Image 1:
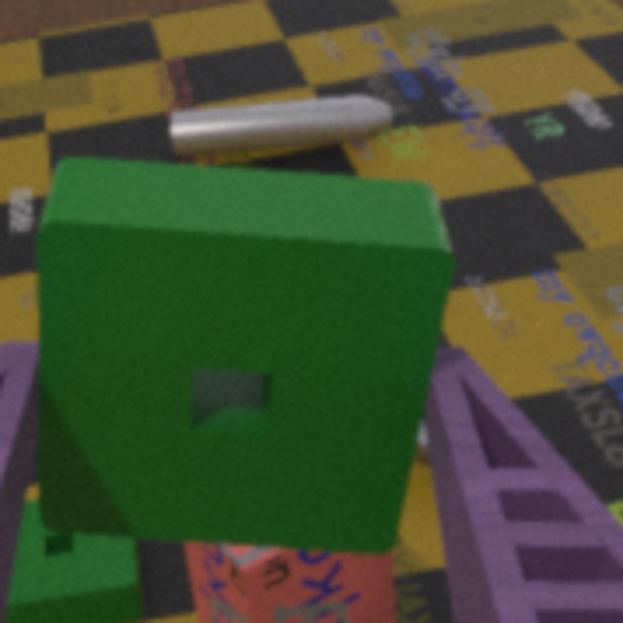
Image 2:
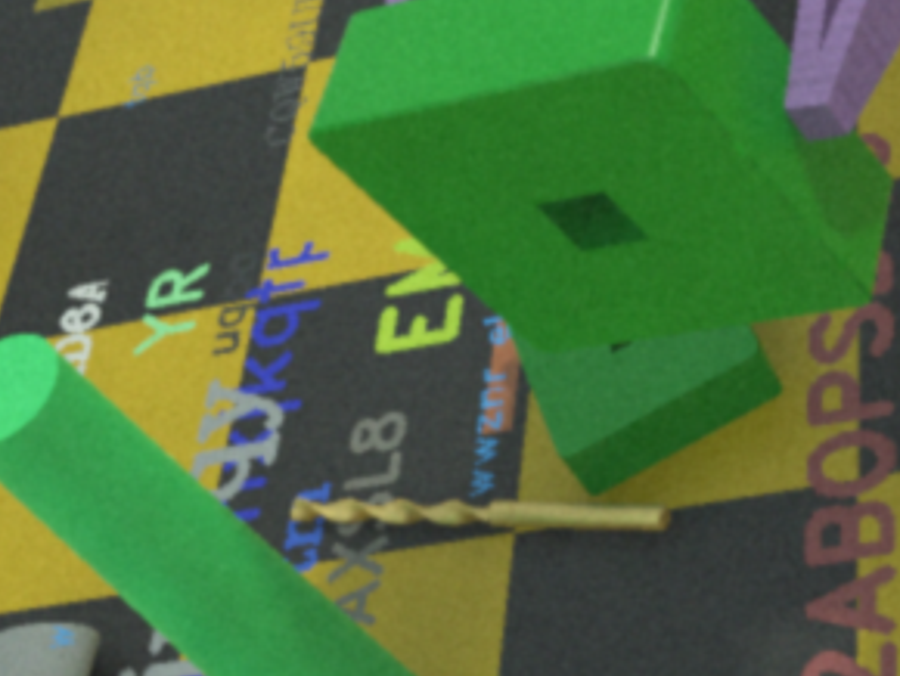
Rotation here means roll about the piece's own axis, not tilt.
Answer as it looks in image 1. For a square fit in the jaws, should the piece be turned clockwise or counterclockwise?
Counterclockwise

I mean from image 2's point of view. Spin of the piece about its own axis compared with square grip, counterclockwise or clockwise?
Counterclockwise

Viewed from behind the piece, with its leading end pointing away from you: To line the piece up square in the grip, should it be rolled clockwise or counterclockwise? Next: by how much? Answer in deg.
Counterclockwise, 4 degrees
